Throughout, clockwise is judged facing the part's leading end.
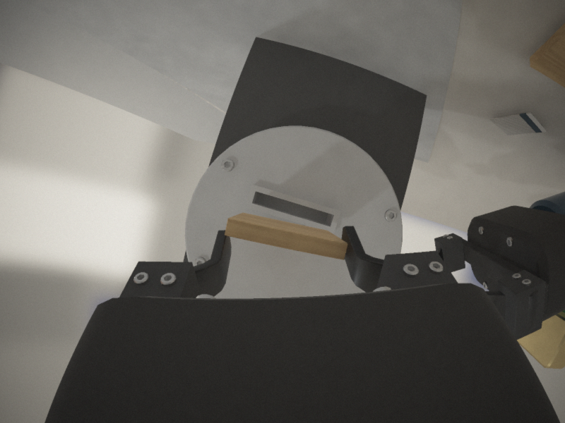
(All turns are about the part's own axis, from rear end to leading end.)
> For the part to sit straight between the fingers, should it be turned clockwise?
yes
